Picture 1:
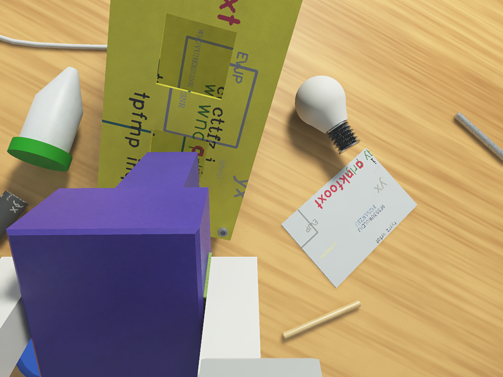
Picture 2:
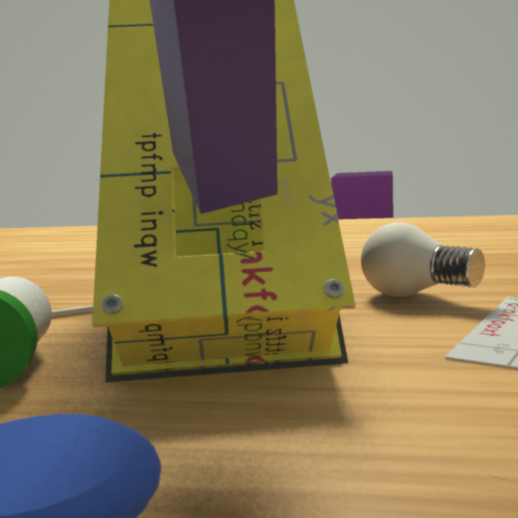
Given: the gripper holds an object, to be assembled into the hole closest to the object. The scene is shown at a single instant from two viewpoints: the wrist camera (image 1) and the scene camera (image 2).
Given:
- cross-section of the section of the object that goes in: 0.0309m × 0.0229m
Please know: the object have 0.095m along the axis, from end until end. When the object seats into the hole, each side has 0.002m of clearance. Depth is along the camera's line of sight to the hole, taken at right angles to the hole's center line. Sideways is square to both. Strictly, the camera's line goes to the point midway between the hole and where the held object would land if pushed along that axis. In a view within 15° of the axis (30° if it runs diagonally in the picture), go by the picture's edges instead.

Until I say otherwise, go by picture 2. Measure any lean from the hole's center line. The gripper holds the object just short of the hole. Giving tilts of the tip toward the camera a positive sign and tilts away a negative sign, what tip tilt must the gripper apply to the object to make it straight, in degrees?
-11°
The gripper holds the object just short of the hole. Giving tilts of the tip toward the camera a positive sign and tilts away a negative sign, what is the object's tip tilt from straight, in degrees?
+11°
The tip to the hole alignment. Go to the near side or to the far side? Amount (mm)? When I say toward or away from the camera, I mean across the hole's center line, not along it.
0 mm
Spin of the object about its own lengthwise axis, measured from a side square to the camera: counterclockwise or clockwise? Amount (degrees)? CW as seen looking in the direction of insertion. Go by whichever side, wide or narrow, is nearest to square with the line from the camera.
counterclockwise, 14°
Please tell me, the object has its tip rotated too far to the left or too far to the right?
Too far to the right.
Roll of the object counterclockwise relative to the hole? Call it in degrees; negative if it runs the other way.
14
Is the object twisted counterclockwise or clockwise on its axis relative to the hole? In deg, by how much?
counterclockwise, 14°
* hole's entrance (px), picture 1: (175, 167)
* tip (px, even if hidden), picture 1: (175, 183)
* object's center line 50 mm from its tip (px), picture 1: (152, 230)
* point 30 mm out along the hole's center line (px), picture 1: (164, 199)
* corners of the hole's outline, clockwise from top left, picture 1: (152, 129), (208, 142), (195, 200), (144, 190)
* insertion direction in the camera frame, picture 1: [0.00, -0.51, 0.86]
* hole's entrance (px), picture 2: (216, 207)
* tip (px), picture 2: (223, 175)
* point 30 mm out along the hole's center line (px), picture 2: (213, 140)
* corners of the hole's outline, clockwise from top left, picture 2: (173, 168), (254, 164), (264, 249), (175, 255)
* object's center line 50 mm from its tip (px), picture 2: (208, 12)
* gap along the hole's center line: 15 mm
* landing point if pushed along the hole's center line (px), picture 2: (224, 207)
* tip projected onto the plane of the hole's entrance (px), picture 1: (179, 168)
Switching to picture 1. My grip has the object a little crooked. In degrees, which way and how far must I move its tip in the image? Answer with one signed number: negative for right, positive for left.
3°
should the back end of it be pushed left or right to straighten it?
right
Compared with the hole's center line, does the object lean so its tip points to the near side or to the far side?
far side
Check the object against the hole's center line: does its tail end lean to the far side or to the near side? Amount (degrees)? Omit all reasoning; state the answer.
near side, 11°
